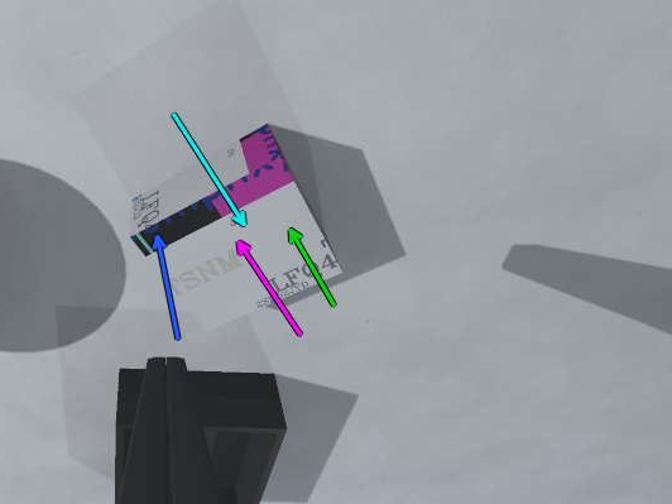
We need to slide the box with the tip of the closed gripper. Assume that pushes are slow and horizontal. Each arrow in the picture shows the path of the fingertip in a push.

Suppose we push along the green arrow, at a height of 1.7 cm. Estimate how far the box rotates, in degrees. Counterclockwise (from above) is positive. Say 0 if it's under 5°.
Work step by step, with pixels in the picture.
The push goes from [333, 304] to [290, 230].
In the picture, it goes mostly up.
The center of mass is at [235, 235].
The push's line passes right of the center of mass.
Pushing up, right of the center of mass, turns it counterclockwise.
Answer: 28
